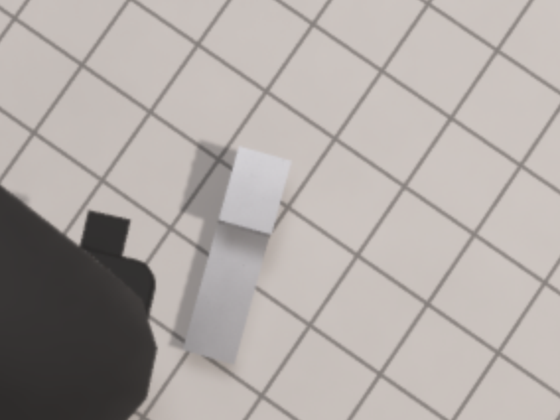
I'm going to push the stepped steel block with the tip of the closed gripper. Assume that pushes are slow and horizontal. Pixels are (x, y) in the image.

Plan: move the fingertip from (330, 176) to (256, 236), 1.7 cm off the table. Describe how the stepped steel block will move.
It slides along with almost no turn.
